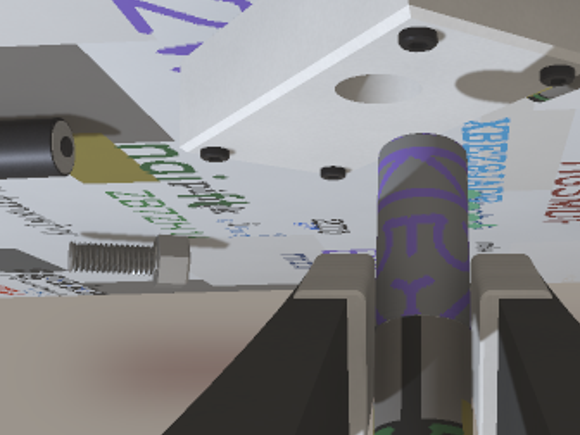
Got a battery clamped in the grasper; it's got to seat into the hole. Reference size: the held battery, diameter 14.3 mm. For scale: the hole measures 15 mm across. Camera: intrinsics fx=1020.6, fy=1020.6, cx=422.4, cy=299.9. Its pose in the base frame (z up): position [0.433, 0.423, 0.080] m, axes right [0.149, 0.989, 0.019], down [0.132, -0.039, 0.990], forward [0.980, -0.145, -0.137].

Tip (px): [422, 155]
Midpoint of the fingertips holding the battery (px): [422, 320]
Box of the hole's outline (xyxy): [334, 74, 422, 103]
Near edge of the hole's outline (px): [377, 74]
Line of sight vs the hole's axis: 70°
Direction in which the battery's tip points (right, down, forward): [0.00, -0.91, 0.41]
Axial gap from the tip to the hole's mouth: 14.6 mm
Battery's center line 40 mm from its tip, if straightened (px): [427, 405]
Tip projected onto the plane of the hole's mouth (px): [421, 69]

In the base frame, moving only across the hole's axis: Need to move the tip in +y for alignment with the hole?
No

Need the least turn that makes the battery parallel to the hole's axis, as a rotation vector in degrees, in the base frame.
[1, 16, 0]

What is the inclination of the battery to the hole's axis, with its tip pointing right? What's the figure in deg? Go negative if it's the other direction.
+1

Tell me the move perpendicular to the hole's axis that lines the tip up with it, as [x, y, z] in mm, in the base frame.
[8.2, -8.7, 0.0]

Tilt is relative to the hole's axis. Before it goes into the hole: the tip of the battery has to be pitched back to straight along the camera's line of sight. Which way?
Toward the lens

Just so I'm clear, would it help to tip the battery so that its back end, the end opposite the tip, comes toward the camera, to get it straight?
No

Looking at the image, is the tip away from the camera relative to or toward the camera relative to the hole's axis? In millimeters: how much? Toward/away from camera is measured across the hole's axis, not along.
Toward, 9.5 mm

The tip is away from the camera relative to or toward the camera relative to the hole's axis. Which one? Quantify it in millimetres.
Toward, 9.5 mm
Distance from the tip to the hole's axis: 11.9 mm
